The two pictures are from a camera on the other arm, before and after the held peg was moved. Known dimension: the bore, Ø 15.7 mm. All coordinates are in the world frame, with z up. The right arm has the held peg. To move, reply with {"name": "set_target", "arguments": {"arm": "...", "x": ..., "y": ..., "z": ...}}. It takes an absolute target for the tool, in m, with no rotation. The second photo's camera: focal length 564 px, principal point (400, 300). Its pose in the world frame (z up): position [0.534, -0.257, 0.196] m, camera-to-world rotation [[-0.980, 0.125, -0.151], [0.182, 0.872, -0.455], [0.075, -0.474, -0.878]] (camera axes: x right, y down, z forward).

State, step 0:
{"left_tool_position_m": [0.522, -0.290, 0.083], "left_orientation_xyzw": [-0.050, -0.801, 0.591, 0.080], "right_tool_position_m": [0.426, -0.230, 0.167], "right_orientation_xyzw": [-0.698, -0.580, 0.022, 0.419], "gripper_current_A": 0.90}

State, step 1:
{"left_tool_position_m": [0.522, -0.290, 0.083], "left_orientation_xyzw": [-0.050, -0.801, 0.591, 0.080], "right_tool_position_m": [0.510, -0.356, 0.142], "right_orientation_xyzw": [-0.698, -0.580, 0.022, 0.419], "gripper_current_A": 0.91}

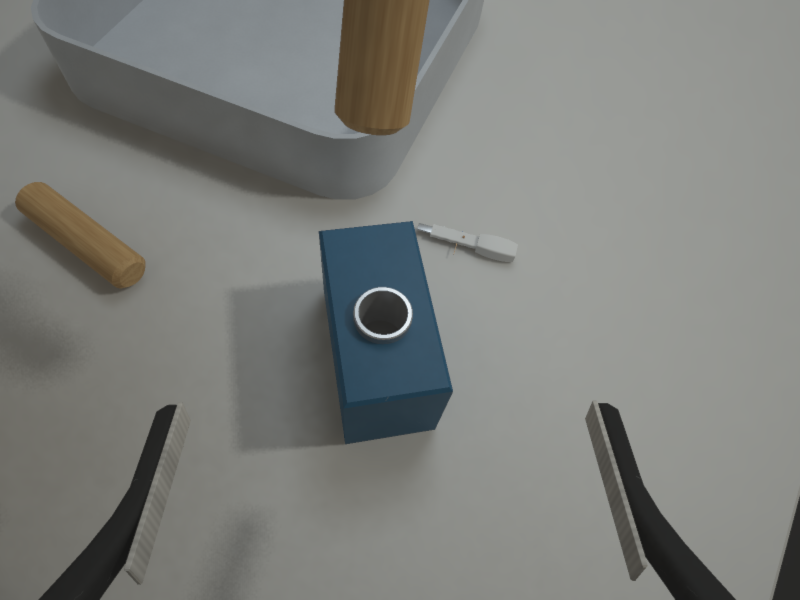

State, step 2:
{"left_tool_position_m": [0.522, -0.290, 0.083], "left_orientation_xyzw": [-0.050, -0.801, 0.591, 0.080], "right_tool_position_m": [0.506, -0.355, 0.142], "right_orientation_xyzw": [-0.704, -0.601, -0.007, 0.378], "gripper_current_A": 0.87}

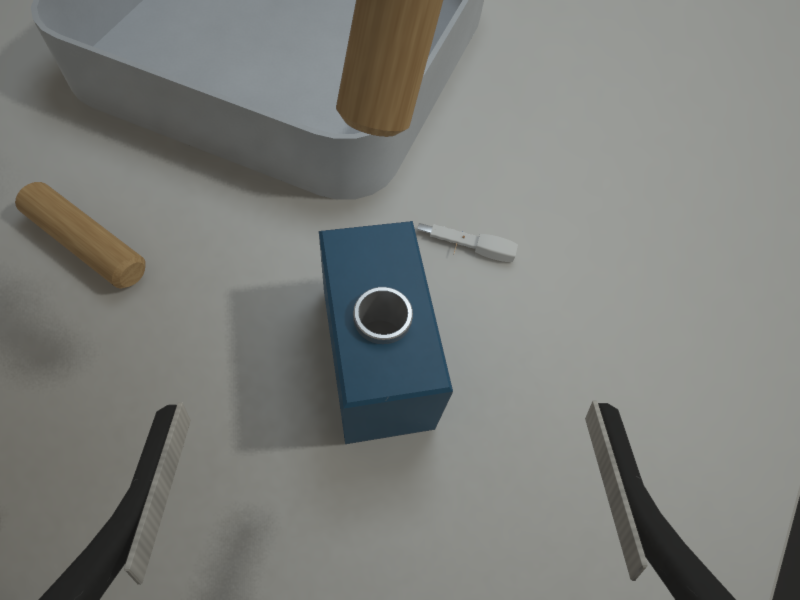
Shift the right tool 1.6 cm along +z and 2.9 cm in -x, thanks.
{"name": "set_target", "arguments": {"arm": "right", "x": 0.477, "y": -0.355, "z": 0.158}}
